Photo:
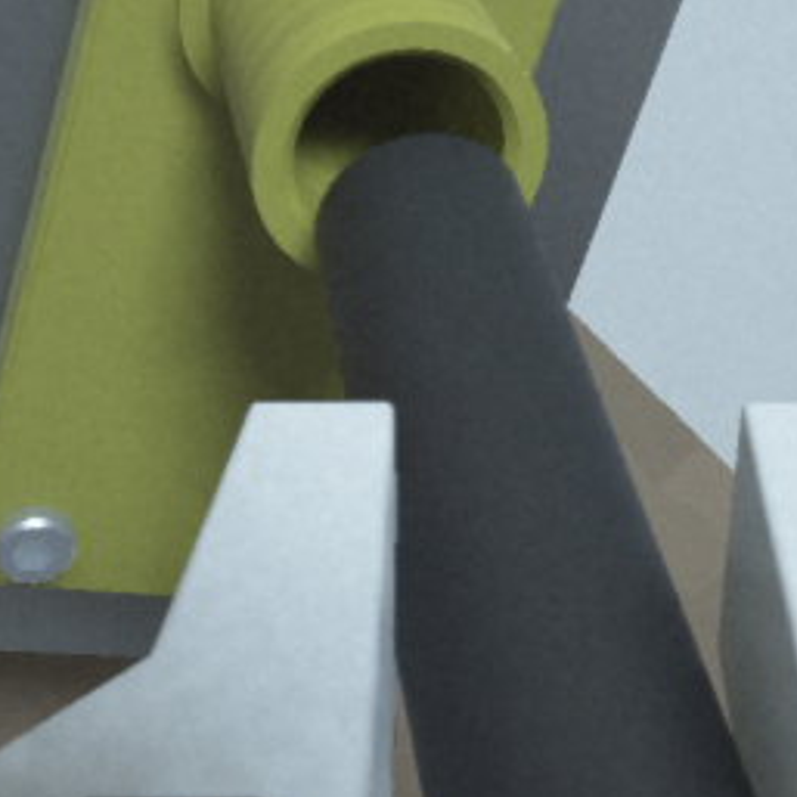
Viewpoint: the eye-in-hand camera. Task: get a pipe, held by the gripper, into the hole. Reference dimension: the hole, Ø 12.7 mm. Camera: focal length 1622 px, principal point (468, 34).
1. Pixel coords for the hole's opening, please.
(403, 159)
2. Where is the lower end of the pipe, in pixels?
(419, 222)
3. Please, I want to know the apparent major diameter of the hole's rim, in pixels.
219 px
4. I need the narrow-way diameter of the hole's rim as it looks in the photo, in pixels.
187 px
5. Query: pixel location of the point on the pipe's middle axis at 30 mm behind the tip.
(545, 656)
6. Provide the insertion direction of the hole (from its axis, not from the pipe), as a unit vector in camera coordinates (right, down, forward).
[-0.25, -0.40, 0.88]
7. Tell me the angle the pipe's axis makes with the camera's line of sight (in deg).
38 degrees
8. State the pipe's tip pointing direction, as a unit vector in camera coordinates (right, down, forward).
[-0.20, -0.50, 0.84]
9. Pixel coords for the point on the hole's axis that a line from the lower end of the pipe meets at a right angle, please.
(413, 182)
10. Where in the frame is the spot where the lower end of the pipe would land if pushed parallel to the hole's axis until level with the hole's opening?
(409, 198)
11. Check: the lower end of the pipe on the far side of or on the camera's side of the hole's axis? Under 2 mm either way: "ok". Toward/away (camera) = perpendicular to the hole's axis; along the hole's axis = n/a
far side
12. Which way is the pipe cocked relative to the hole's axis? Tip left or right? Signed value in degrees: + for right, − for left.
+5
